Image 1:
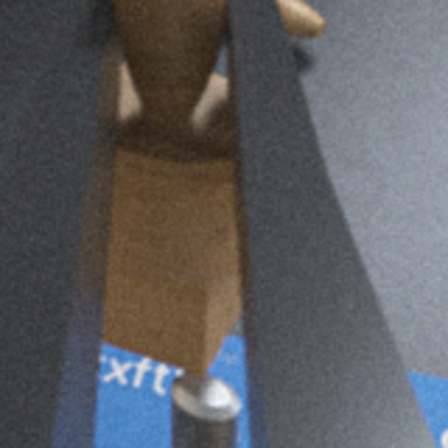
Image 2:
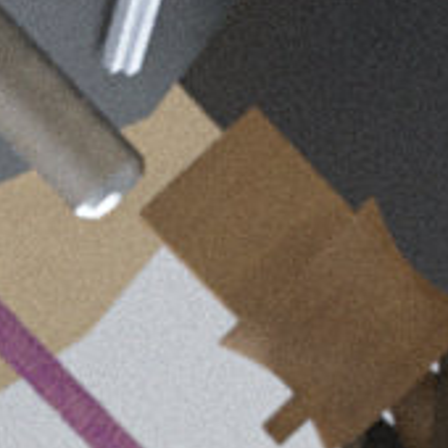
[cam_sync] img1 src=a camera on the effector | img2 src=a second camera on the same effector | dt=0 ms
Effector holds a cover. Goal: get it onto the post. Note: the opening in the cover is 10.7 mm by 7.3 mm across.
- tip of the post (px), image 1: (205, 389)
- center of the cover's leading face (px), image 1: (163, 320)
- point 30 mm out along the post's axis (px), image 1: (207, 232)
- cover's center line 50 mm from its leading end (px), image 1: (171, 6)
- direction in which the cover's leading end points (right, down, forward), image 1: [-0.03, 0.85, 0.53]
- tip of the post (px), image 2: (119, 194)
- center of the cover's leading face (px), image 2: (195, 165)
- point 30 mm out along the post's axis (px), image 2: (306, 391)
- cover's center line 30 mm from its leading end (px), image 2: (371, 349)
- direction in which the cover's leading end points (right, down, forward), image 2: [-0.67, -0.71, -0.21]
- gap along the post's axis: 1.8 mm
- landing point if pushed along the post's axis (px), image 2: (184, 153)
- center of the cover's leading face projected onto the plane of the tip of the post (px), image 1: (163, 329)
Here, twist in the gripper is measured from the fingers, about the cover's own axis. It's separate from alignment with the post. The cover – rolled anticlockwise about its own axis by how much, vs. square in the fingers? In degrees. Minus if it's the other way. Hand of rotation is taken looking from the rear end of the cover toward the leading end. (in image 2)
-24
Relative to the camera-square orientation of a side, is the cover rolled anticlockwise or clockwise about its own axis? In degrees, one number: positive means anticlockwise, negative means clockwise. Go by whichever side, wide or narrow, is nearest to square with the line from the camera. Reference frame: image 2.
-5
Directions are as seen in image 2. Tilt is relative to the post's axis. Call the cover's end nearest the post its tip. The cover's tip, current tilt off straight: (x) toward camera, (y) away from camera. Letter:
x
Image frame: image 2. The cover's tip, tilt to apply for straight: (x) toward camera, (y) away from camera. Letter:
y
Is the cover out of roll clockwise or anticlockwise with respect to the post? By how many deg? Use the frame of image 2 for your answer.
anticlockwise, 7 degrees
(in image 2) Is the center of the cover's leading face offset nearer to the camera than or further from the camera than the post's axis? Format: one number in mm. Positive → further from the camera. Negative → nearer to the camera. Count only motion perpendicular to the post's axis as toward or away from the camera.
7.2
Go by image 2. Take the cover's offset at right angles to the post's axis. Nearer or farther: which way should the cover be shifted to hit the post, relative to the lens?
Nearer
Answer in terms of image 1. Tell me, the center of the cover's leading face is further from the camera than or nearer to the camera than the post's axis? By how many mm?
further, 9.7 mm
